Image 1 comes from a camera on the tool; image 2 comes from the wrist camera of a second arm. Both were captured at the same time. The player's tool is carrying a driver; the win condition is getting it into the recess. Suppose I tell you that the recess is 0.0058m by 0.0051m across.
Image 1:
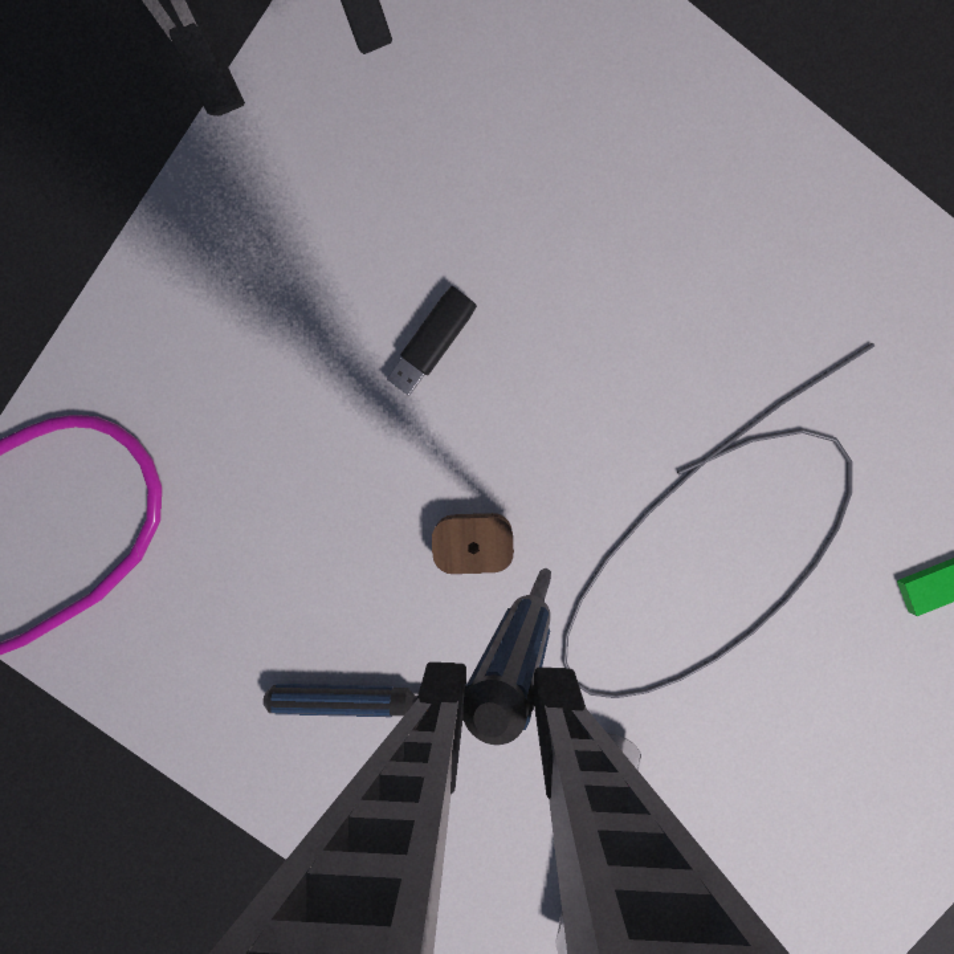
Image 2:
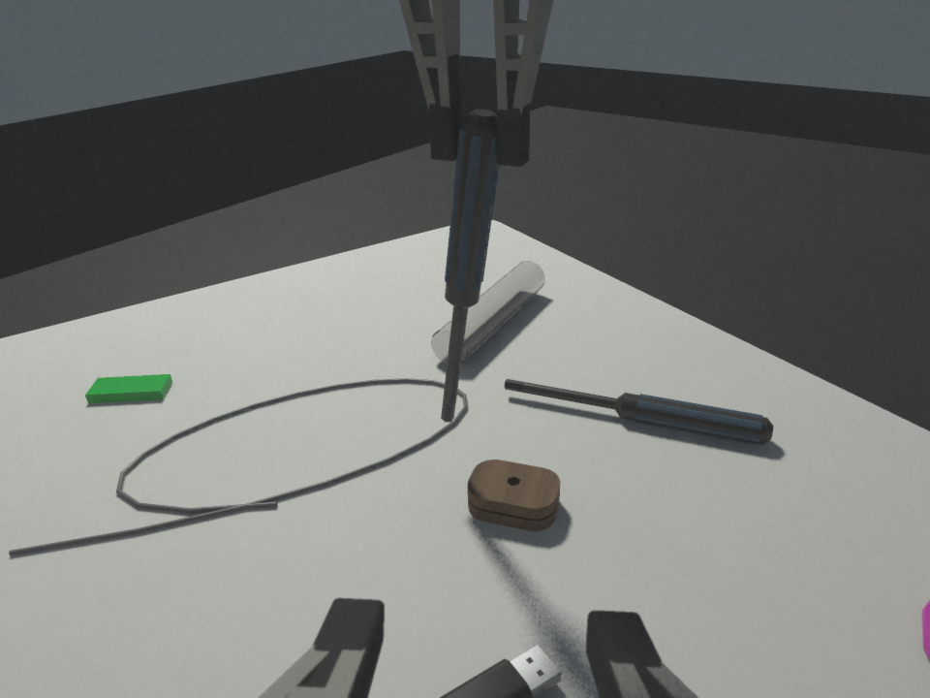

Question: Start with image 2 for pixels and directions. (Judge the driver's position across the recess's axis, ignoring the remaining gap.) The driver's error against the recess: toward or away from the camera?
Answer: Away
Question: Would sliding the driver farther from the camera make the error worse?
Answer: Yes
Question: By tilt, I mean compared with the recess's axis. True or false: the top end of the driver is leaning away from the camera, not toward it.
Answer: False
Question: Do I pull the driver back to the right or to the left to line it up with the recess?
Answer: right
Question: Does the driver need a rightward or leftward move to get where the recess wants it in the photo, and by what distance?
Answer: Rightward, 26.1 mm
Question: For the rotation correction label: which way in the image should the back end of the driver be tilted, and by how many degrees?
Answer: Left, 8°
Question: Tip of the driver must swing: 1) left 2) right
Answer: 2
